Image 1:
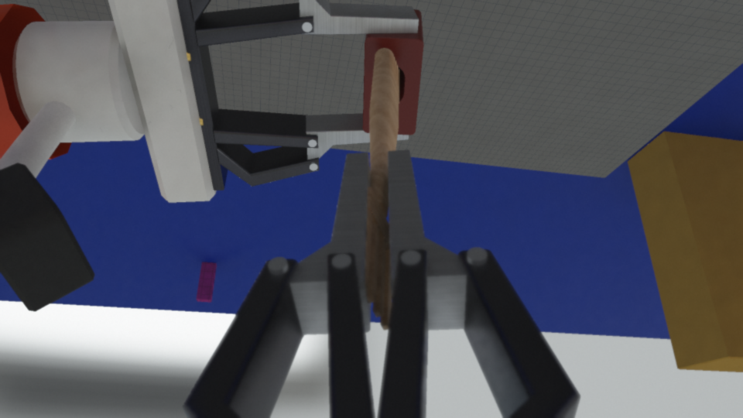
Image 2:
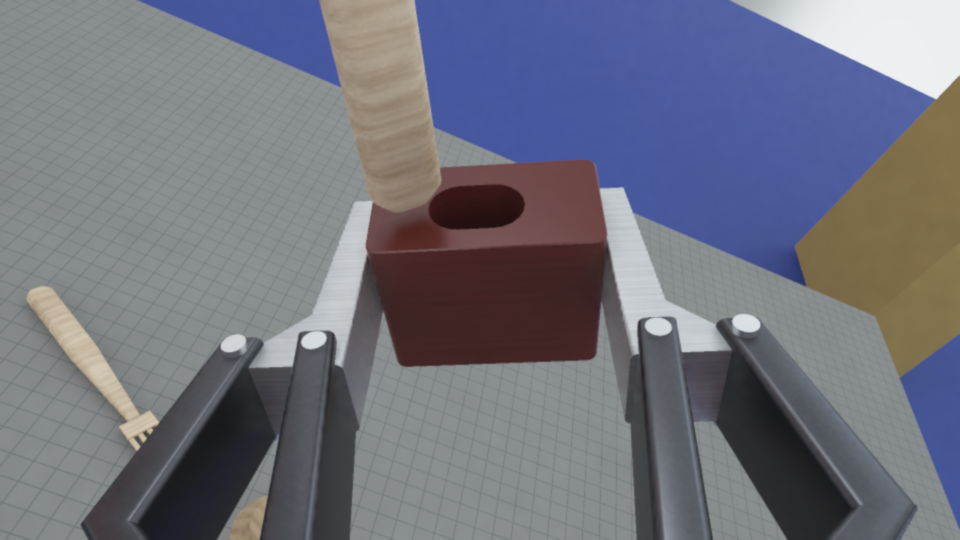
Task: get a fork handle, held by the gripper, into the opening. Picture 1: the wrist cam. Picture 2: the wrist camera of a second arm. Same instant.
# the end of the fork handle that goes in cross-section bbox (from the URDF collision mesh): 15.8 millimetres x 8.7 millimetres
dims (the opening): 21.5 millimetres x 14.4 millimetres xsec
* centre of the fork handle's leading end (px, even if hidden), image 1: (387, 60)
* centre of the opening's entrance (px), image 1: (389, 85)
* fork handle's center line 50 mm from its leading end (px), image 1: (384, 111)
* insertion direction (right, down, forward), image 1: [0.06, -0.62, 0.78]
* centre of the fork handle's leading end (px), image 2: (408, 201)
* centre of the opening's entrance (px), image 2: (476, 206)
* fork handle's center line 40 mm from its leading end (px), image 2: (373, 28)
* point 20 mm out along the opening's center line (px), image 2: (468, 131)
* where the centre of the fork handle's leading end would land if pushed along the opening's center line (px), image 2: (411, 215)
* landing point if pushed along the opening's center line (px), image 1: (387, 57)
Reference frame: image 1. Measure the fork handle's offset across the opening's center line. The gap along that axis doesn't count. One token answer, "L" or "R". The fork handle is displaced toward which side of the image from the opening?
L
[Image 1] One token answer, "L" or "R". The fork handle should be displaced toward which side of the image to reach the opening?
R
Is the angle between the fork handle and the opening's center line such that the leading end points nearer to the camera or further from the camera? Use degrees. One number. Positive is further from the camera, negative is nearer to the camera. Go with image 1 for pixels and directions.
0
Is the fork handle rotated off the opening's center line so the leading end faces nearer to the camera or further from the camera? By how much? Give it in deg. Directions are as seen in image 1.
0°
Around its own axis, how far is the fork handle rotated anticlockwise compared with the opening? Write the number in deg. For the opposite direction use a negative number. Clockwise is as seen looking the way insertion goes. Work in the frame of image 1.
23
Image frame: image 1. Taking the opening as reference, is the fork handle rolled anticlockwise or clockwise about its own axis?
anticlockwise
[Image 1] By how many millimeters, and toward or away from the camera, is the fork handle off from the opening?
14 mm toward the camera.
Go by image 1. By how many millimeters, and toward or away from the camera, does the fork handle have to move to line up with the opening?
14 mm away from the camera.
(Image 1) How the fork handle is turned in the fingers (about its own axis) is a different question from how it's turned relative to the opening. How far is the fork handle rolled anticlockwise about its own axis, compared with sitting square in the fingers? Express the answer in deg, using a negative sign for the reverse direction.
17
